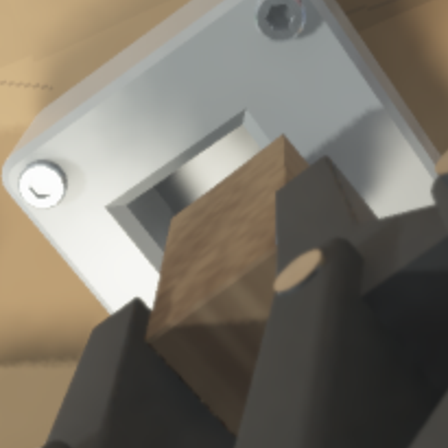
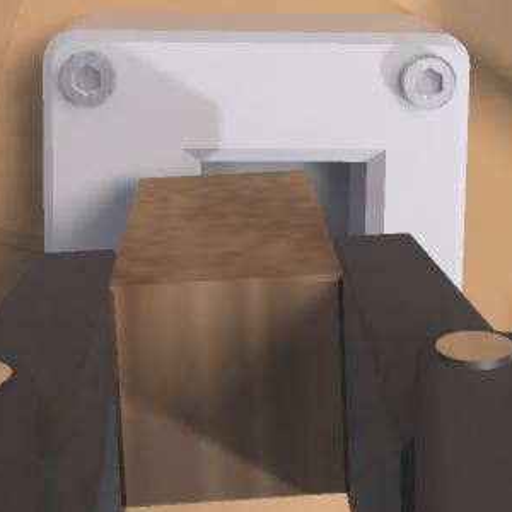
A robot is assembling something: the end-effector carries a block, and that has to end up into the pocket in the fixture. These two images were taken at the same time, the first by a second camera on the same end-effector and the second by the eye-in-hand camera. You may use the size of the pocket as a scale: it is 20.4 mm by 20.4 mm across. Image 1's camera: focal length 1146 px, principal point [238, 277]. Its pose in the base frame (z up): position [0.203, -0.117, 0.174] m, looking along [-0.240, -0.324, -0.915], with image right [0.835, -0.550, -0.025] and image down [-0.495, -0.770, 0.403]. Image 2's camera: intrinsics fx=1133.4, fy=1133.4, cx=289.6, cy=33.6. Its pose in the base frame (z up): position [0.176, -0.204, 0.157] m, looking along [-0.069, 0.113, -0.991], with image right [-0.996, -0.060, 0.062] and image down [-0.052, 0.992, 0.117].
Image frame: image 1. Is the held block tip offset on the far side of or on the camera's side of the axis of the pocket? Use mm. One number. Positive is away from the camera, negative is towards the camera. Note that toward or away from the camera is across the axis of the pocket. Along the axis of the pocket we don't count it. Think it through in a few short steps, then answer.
Image 1: tip at [271, 228], pocket at [225, 226]
Image 2: tip at [227, 254], pocket at [282, 248]
Let g be the gap along the axis, d the offset away from image 1's camera, and s the offset to the right in image 1
s ≈ 6.2 mm
In image 1 it looks -0.4 mm out along the axis: 0.36 g + 0.93 d - 0.05 s = -0.4
In image 2 it looks -0.5 mm out along the axis: 0.3 g - 0.62 d - 0.72 s = -0.5
Solving: g = 7.2 mm, d = -2.9 mm
Answer: -2.9
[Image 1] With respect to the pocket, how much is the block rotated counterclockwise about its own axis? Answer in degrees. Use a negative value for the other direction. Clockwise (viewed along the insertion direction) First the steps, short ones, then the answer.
Across its tip, its midline runs from [219, 266] to [324, 188]
Matched to the pocket, that would run from [217, 263] to [327, 191]
So it's rolled about 3° counterclockwise
Answer: +3
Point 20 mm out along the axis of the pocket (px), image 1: [220, 284]
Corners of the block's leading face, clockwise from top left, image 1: [176, 218], [282, 137], [365, 238], [260, 313]
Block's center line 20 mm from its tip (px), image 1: [271, 290]
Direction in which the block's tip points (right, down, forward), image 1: [0.03, -0.40, 0.92]
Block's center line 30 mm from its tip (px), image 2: [230, 360]
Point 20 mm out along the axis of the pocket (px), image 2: [293, 307]
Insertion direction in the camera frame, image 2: [-0.06, -0.12, 0.99]
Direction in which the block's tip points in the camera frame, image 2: [-0.06, -0.12, 0.99]
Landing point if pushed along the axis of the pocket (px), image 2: [227, 235]
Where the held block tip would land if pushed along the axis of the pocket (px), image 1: [271, 209]
